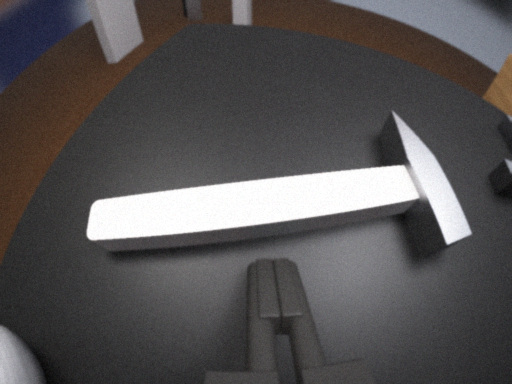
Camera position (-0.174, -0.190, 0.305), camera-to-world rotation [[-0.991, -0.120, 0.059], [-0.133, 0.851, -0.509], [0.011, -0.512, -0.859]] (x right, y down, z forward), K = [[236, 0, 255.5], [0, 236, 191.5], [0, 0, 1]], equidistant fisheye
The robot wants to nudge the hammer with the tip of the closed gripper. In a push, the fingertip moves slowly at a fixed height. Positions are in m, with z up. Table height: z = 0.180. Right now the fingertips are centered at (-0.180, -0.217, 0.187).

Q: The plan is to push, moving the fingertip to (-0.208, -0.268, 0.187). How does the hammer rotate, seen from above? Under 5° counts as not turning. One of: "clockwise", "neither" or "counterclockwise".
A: clockwise
